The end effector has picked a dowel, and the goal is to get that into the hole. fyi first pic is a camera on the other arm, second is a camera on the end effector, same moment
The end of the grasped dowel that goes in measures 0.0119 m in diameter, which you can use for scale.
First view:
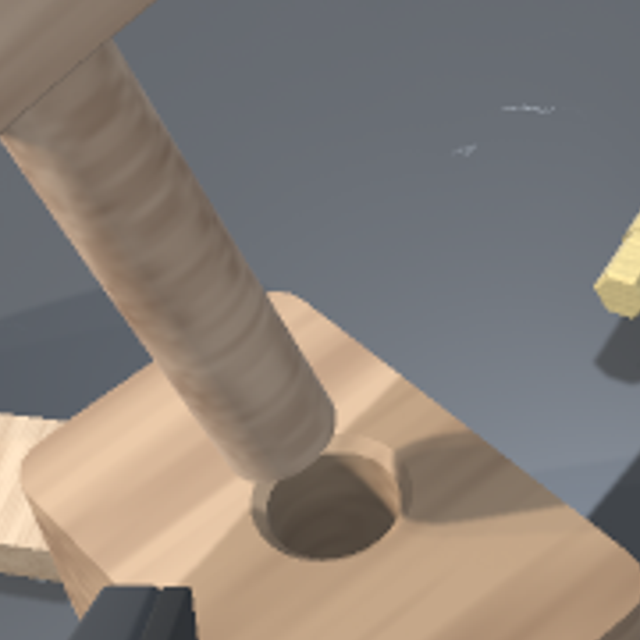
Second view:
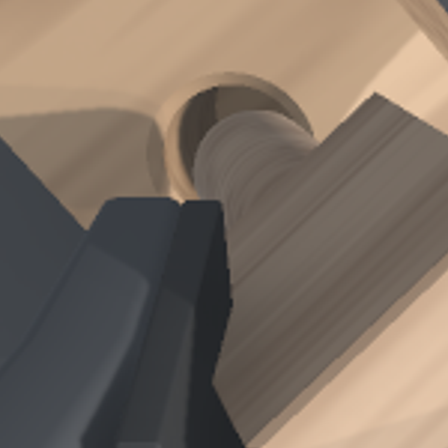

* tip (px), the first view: [281, 434]
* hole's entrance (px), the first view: [331, 496]
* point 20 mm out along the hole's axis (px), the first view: [304, 362]
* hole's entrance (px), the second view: [232, 156]
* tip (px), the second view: [256, 172]
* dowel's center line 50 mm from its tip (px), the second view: [361, 283]
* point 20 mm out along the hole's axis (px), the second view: [202, 190]
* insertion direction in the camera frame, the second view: [-0.06, -0.24, 0.97]
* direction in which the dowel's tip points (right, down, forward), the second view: [-0.32, -0.24, 0.92]
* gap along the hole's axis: 10.4 mm
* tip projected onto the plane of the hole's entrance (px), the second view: [269, 155]
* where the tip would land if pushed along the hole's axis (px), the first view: [296, 500]
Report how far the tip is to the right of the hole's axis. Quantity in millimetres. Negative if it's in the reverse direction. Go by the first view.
-3.6
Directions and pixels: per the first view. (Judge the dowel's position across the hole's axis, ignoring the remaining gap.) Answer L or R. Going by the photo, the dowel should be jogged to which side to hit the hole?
R
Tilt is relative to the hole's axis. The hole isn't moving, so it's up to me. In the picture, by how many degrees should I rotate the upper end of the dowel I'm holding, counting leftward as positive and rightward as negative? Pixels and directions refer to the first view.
-15°
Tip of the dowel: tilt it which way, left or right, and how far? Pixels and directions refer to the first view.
15° to the left
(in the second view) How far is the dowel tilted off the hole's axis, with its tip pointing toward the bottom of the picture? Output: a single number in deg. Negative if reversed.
-1
